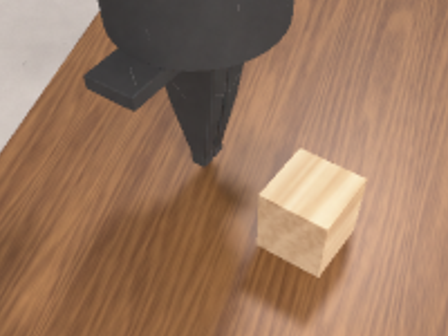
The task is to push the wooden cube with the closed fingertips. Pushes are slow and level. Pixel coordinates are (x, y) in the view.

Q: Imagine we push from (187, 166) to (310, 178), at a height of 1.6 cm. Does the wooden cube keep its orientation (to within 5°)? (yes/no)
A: no
